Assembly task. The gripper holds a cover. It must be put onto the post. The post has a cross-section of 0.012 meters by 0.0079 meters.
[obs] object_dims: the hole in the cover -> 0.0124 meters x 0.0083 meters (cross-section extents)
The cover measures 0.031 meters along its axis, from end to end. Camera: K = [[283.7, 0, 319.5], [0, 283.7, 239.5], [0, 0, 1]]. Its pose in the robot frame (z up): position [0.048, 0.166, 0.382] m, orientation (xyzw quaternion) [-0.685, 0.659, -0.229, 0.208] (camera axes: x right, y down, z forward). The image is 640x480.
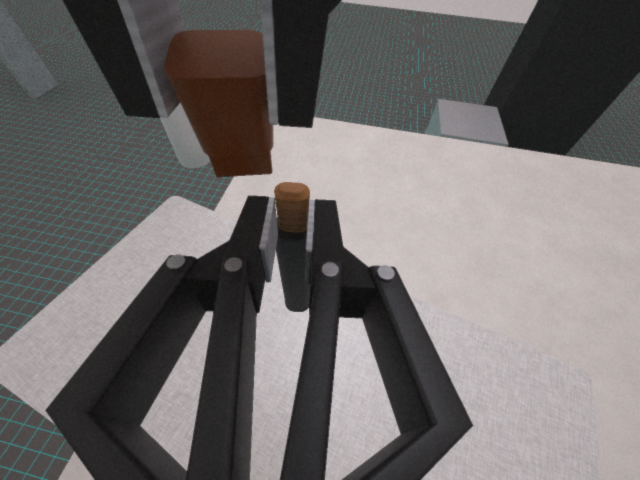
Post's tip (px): (291, 187)
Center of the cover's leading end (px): (244, 161)
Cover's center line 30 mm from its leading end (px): (220, 56)
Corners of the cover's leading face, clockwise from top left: (216, 148), (270, 145), (272, 174), (215, 178)
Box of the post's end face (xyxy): [279, 182, 303, 192]
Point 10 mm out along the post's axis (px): (290, 165)
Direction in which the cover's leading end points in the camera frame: [-0.07, 0.50, 0.86]
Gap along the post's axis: 9 mm
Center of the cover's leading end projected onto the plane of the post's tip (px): (249, 181)

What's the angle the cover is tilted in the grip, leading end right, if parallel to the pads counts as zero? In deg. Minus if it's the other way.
-0.8

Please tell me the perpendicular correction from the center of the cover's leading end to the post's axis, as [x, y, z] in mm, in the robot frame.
[-1.3, -14.1, -0.4]

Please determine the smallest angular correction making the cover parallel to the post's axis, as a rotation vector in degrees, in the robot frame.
[-1, 0, 0]

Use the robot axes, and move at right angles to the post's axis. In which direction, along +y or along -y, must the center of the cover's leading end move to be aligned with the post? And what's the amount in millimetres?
-y, 14 mm

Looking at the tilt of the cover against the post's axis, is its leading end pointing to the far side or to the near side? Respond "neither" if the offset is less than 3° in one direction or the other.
neither

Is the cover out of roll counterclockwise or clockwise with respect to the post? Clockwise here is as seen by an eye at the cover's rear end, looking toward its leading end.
Counterclockwise

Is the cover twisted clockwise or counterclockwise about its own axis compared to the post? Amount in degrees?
Counterclockwise, 10.1°

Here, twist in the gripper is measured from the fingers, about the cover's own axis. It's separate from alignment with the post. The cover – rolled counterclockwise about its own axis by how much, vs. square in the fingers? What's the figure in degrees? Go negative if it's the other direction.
10.1

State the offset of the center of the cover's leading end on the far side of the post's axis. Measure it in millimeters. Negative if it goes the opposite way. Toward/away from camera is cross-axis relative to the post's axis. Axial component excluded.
4

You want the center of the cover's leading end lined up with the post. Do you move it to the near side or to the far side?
Near side

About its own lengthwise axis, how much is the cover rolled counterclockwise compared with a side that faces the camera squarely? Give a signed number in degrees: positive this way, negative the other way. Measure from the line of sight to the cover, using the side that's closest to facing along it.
-8.1

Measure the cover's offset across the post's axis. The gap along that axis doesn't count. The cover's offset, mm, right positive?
-13 mm
